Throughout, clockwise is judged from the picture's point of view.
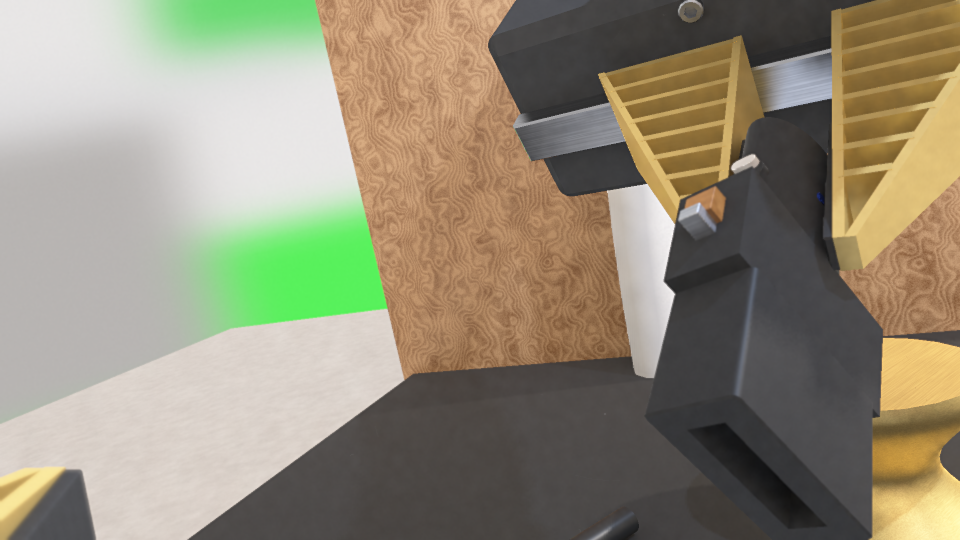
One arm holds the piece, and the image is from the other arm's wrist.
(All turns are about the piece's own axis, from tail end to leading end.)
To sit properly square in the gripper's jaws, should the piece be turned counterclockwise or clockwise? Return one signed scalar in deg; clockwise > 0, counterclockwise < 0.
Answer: 19
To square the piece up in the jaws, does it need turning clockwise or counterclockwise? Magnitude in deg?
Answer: Clockwise, 19 degrees
